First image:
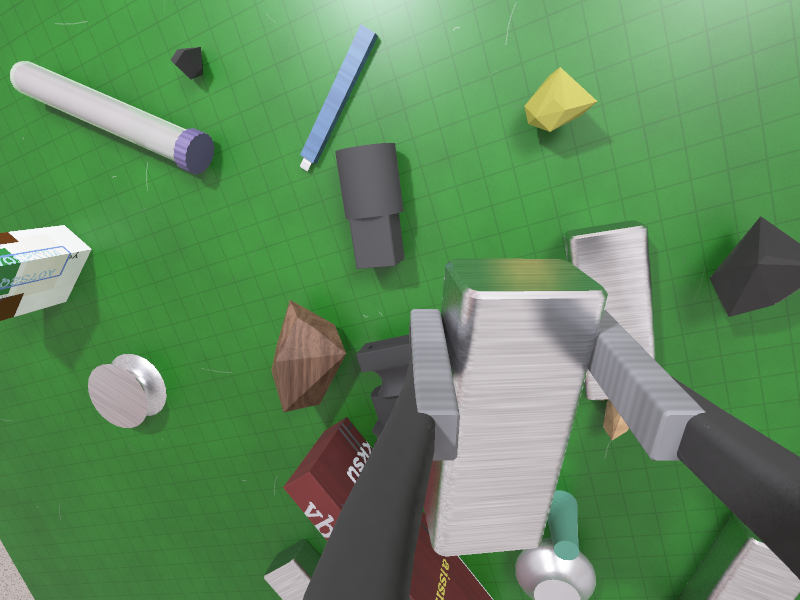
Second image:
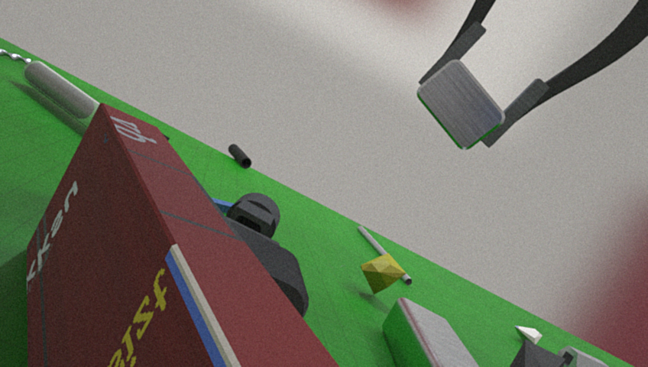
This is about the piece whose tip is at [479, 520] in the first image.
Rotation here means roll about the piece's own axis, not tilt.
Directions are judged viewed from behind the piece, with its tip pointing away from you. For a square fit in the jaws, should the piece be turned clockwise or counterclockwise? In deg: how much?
clockwise, 7°

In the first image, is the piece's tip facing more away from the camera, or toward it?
away
